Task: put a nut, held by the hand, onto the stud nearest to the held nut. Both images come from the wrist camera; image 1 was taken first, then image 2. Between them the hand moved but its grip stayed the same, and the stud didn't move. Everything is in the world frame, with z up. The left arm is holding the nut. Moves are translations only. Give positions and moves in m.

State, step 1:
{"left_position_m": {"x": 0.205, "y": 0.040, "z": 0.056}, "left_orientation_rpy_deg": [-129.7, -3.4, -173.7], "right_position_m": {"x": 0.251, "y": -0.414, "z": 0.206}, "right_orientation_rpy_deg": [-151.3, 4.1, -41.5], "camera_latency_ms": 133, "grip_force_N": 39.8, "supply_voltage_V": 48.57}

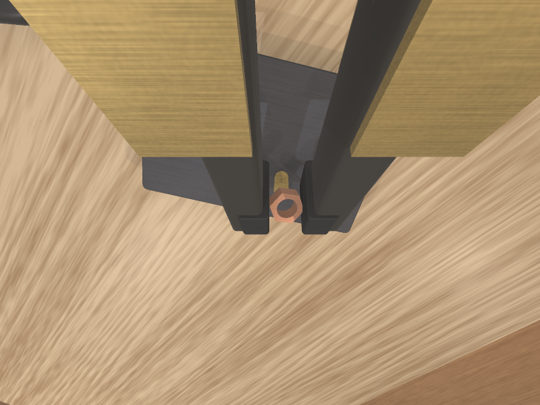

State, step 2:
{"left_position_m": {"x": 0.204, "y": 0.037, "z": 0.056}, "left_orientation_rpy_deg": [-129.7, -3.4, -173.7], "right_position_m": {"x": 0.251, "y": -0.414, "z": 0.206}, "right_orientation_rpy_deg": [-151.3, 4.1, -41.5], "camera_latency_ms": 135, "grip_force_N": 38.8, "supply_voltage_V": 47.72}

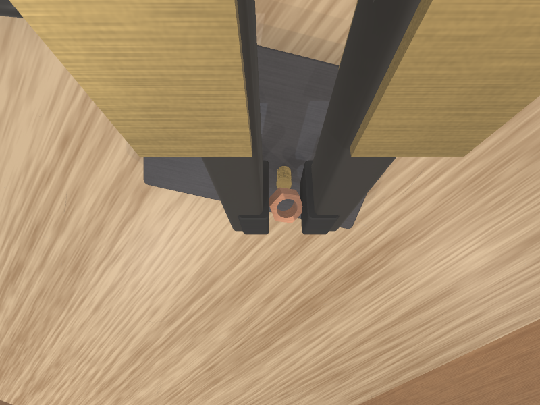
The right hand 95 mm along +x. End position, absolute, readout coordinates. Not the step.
{"x": 0.346, "y": -0.414, "z": 0.206}
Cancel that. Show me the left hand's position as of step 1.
{"x": 0.205, "y": 0.040, "z": 0.056}
